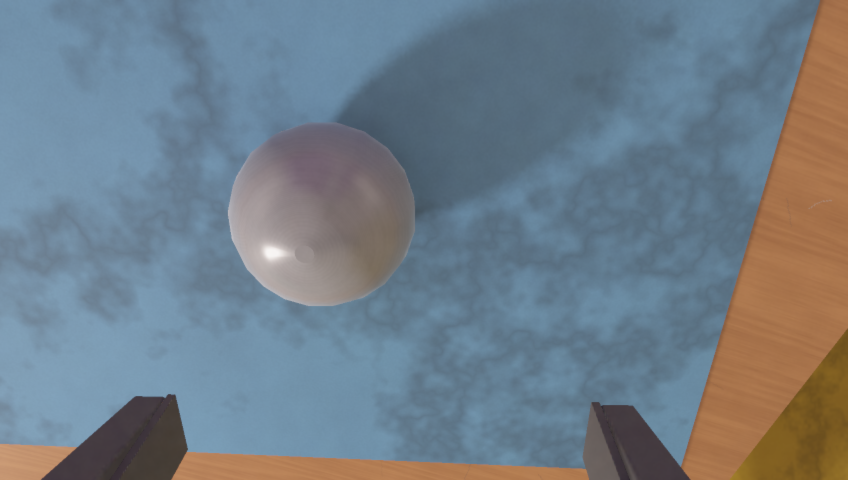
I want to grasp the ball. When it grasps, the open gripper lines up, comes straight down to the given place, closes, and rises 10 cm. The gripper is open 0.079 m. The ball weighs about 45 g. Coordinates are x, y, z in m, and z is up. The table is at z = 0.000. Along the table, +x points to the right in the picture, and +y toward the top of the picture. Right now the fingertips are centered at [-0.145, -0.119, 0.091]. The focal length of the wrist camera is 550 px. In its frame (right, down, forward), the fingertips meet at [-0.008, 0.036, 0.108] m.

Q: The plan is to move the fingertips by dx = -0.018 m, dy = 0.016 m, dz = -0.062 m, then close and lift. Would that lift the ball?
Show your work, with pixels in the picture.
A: Open fingertips: [202, 226] and [477, 229]
Their height above the table: 0.029 m
Way in: clear.
The fingers overlap it by 0.023 m from their tips.
Width at the pads: 0.051 m
Once gripped, the pads press on it about 10° from head-on.
Weight: about 45 g
Center of mass: [324, 214], 0.003 m horizontally from the middle of where it's gripped
The pads can hold that.
Answer: Yes
